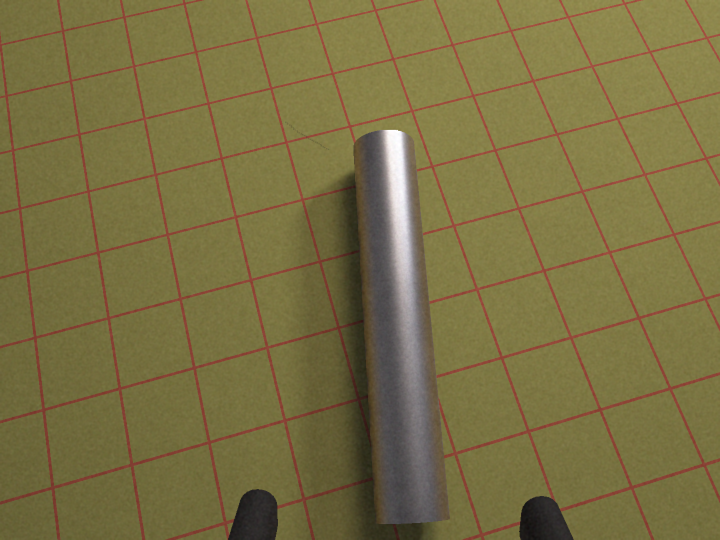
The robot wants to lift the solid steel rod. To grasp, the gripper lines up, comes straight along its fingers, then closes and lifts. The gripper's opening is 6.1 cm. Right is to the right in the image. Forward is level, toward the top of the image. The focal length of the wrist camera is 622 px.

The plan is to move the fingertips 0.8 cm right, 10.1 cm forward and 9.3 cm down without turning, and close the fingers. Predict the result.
It slips out of the fingers as they lift.

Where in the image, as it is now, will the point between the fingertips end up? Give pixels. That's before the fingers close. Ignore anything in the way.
[399, 262]

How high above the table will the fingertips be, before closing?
2.8 cm
